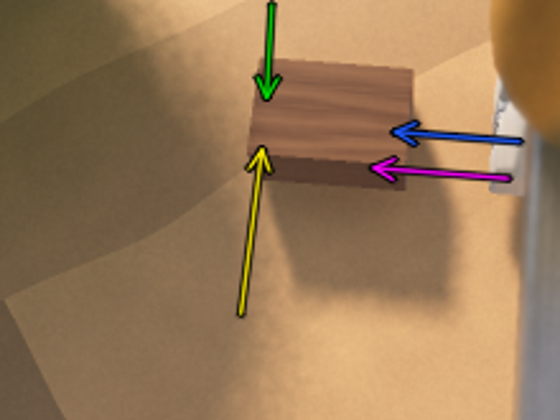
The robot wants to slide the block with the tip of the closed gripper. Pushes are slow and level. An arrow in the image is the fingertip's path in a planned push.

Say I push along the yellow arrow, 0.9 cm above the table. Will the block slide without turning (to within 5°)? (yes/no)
no
